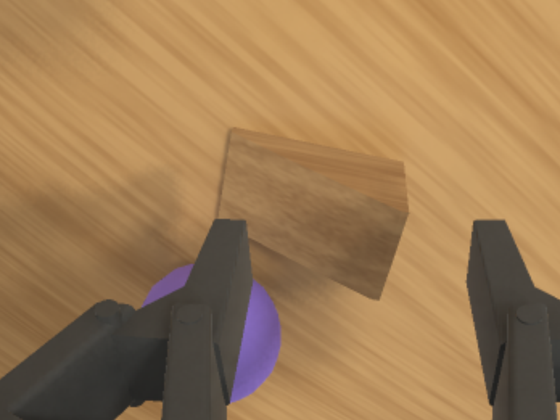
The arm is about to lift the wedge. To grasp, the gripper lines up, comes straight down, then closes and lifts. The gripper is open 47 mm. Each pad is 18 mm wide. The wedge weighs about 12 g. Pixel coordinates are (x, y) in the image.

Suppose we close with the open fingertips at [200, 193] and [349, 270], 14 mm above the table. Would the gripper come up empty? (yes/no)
yes
